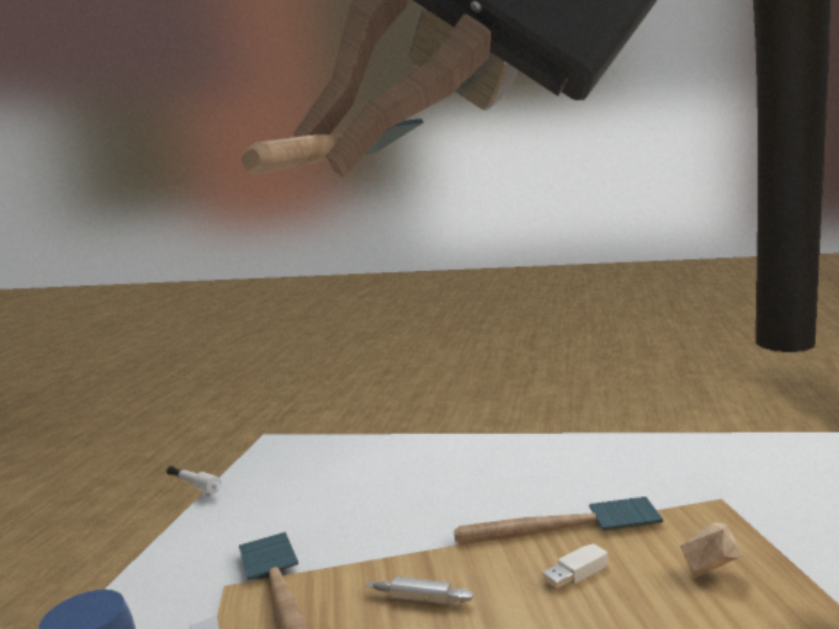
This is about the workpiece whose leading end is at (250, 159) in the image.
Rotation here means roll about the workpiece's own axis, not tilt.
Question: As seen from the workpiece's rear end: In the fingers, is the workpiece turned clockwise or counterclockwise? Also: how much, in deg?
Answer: counterclockwise, 29°
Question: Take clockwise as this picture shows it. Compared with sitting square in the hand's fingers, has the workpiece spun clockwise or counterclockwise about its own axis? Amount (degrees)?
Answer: clockwise, 29°
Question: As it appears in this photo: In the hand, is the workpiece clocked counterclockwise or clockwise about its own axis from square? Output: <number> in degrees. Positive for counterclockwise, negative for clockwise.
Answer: -29
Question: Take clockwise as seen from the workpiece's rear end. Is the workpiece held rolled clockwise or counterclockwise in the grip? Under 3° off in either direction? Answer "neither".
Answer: counterclockwise
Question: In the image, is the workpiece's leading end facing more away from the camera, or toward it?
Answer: toward
